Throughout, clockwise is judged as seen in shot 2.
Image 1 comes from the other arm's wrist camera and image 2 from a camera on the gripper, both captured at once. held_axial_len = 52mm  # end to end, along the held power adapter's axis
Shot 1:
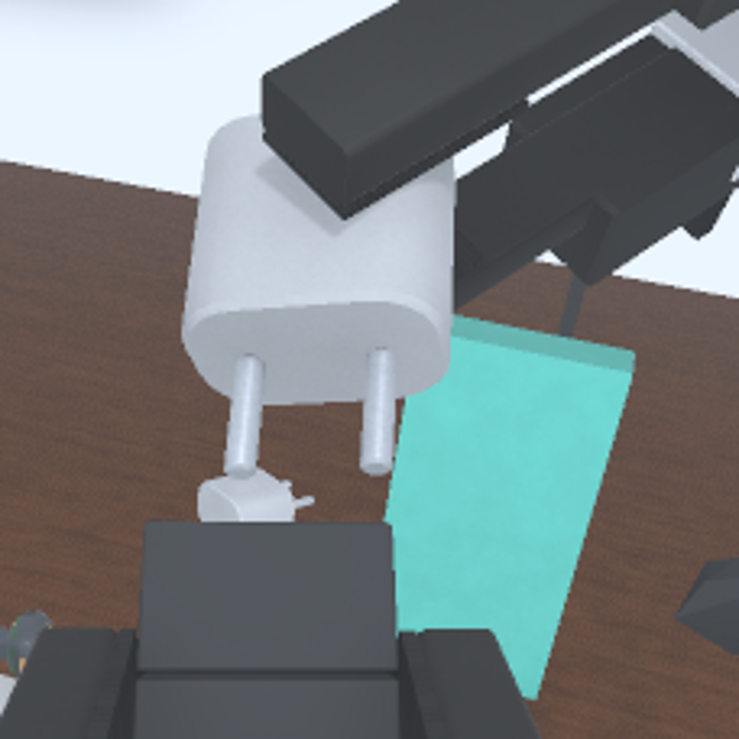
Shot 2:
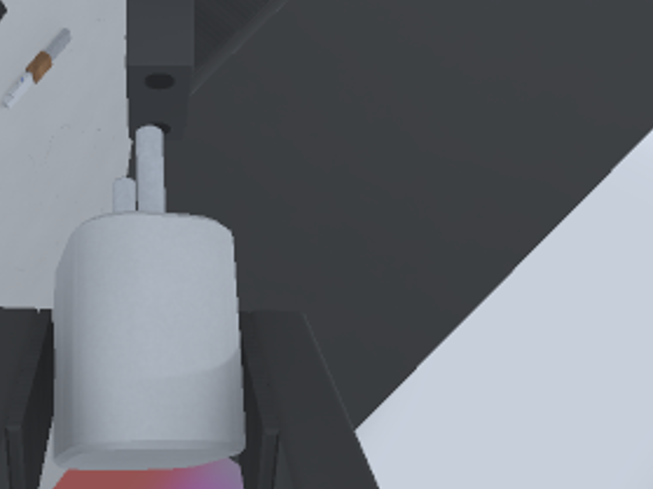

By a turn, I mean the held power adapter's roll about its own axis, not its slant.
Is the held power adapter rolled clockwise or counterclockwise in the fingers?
clockwise

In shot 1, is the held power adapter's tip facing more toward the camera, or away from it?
toward

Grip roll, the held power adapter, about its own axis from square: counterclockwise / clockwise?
clockwise
